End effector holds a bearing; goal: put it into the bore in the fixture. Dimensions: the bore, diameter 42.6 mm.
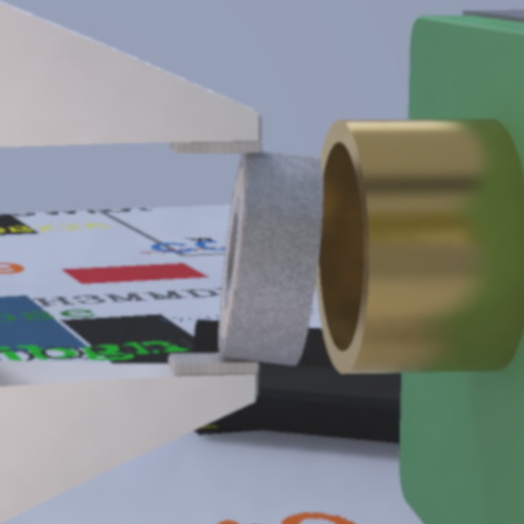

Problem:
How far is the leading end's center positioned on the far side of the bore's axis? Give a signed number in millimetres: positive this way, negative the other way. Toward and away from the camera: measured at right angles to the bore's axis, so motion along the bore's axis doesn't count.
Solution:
-3.0
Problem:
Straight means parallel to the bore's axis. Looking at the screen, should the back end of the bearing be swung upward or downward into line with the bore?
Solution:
downward
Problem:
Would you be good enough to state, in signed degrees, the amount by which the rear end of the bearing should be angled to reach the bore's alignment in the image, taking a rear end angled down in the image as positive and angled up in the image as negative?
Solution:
+7°
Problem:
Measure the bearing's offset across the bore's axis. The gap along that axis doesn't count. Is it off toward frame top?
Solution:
No
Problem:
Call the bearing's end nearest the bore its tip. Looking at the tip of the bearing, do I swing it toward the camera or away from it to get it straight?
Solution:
Away
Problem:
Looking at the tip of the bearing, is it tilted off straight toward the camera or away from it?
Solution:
Toward
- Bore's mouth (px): (339, 246)
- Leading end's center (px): (305, 261)
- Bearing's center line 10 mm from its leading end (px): (256, 255)
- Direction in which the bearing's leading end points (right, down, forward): [0.99, 0.11, -0.04]
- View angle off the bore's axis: 78°
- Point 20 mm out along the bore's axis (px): (241, 247)
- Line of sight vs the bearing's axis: 84°
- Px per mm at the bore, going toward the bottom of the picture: 4.9
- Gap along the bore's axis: 7.6 mm
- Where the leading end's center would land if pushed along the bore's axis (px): (343, 260)
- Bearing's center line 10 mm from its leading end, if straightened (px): (256, 262)
